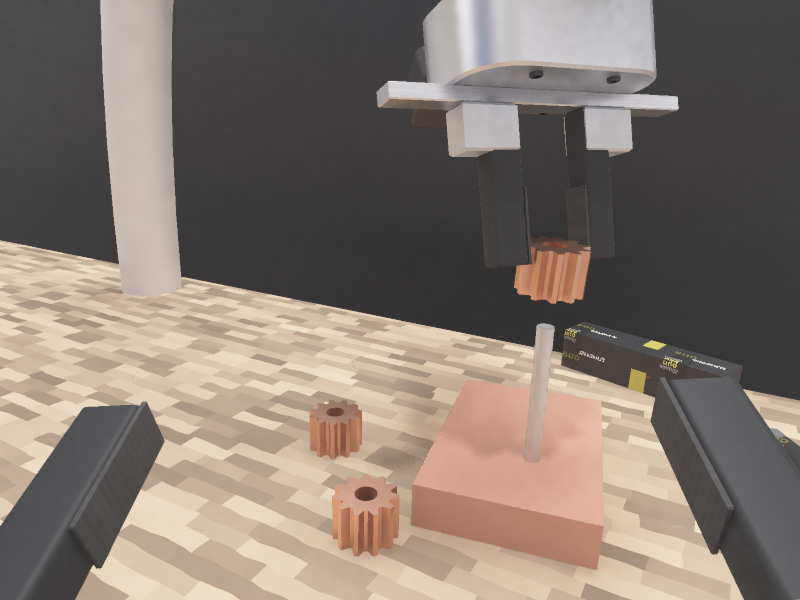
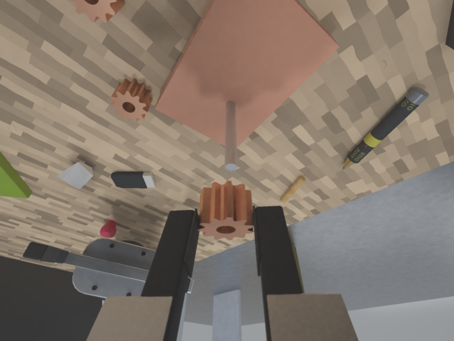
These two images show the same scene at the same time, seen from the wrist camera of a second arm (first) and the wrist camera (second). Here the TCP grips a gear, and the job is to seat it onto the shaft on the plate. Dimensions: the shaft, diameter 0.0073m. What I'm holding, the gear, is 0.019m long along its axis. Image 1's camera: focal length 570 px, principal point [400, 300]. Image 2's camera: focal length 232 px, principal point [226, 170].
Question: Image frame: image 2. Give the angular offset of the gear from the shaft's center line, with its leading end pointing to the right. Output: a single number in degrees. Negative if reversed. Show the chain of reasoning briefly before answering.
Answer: Leading end at [226, 195]
10 mm back along its center line: [226, 212]
If it were straight, that would be at [225, 211]
The difference has a component of 0.2 px to the right
At about 1.99 px/mm, that's 0.2 / 1.99 = 0.1 mm
Its tail end leans asin(0.1 / 10) = 1° that way, so its leading end points to the left
So: -1
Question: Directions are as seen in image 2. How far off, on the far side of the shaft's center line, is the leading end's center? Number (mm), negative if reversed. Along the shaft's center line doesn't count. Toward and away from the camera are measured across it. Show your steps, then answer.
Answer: Image 2: leading end at [226, 195], shaft at [230, 167]
Image 1: leading end at [548, 291], shaft at [545, 326]
Let g be the gap along the axis, d the offset away from image 2's camera, and s the offset to the right in image 2
s ≈ -2.7 mm
In image 2 it looks 14.4 mm out along the axis: 0.75 g + 0.67 d + 0.01 s = 14.4
In image 1 it looks 14.1 mm out along the axis: 0.95 g - 0.27 d + 0.18 s = 14.1
Solving: g = 16.3 mm, d = 3.3 mm
So: 3.3
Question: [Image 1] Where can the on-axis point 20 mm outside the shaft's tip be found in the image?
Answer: [550, 280]
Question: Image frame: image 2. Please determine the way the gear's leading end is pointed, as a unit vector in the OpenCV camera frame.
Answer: [0.00, -0.80, 0.61]
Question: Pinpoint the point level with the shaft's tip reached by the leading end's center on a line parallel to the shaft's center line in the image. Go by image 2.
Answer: [226, 171]
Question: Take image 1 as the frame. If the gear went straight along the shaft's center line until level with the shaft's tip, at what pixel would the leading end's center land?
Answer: [544, 329]
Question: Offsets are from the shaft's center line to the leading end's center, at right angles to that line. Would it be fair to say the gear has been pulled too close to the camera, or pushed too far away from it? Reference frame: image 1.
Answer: pulled
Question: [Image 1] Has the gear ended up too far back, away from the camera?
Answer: No
